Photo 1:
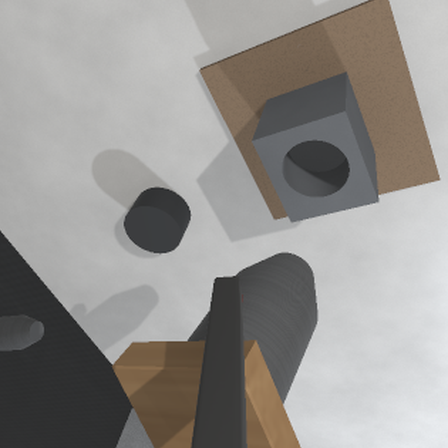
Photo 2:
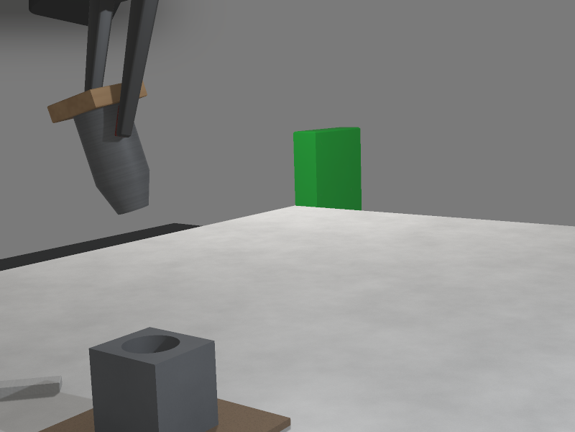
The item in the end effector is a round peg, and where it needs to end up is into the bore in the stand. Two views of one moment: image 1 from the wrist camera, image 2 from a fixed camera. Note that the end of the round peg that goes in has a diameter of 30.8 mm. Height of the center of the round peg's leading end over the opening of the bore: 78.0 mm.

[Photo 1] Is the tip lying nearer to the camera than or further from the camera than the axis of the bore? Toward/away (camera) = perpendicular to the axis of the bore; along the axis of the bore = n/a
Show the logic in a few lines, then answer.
Photo 1: tip at (289, 273), bore at (315, 169)
Photo 2: tip at (133, 209), bore at (150, 344)
Let g be the gap along the axis, d the offset away from photo 1's camera, and s the offset to the right in photo 1
s ≈ -4.4 mm
In photo 1 it looks 38.2 mm out along the axis: 0.53 g + 0.85 d + 0.02 s = 38.2
In photo 2 it looks 75.0 mm out along the axis: 0.95 g - 0.29 d + 0.08 s = 75.0
Solving: g = 78.2 mm, d = -3.7 mm
Answer: Nearer

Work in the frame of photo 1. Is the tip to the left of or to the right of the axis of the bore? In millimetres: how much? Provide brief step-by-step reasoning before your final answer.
Tip at (289, 273), bore at (315, 169)
Gap along the axis ≈ 78.0 mm
Pushed straight in, it lands at (307, 162)
Its miss has a component of 9.0 px to the left
Scale that way ≈ 2.03 px/mm
Offset = 9.0 / 2.03 = 4.4 mm
Answer: Left, 4.4 mm

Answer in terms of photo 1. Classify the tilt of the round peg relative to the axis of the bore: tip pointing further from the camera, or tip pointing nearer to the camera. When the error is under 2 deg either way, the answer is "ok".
Further

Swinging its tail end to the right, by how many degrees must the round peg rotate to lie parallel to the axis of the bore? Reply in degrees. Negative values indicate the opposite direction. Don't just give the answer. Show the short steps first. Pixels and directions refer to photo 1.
Tip at (289, 273)
30 mm back along its center line: (258, 328)
If it were straight, that would be at (279, 343)
The difference has a component of 22.0 px to the left
At about 3.28 px/mm, that's 22.0 / 3.28 = 6.7 mm
Its tail end leans asin(6.7 / 30) = 13° that way, so its tip points to the right
Answer: 13
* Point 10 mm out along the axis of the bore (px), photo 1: (313, 180)
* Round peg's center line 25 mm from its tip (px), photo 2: (119, 167)
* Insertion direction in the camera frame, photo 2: [0.03, 0.99, 0.15]
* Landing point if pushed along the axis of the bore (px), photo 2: (141, 343)
